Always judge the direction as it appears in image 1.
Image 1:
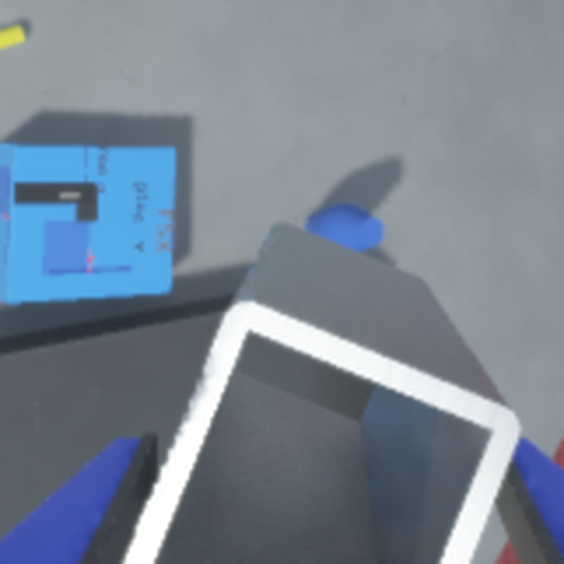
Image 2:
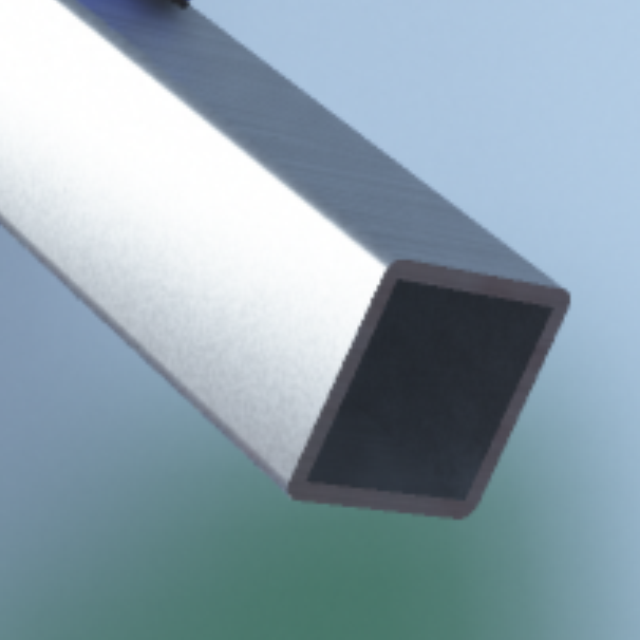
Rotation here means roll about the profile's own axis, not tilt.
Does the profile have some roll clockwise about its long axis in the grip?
Yes
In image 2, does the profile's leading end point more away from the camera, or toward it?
Toward
